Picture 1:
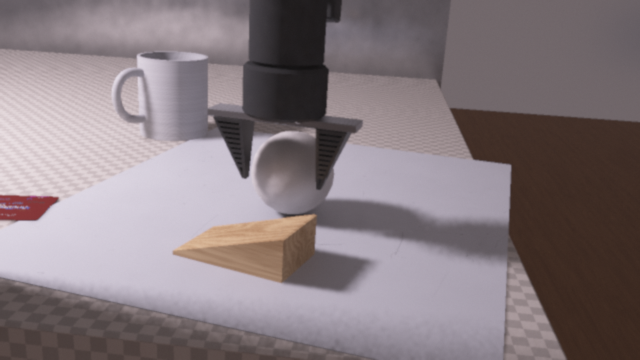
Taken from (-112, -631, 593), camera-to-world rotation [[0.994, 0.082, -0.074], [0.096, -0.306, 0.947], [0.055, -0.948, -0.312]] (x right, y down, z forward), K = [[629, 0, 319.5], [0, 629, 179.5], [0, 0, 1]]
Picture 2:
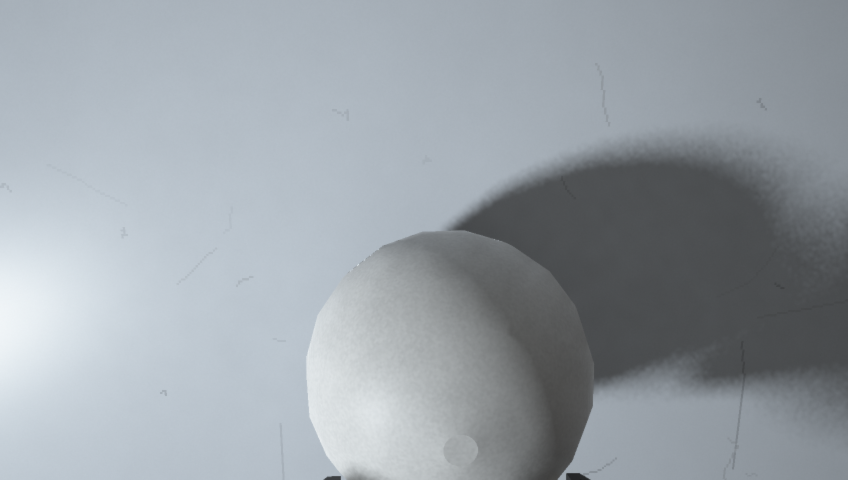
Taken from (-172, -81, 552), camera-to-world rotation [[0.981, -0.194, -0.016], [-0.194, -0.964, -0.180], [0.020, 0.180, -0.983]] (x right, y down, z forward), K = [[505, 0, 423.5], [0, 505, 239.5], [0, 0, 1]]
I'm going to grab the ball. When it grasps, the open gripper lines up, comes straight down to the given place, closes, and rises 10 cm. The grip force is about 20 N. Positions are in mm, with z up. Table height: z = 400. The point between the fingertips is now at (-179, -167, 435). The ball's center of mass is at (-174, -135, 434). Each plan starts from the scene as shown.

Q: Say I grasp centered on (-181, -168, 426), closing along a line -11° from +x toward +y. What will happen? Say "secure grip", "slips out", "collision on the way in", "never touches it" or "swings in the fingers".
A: slips out

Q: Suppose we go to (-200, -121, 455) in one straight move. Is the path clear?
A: No
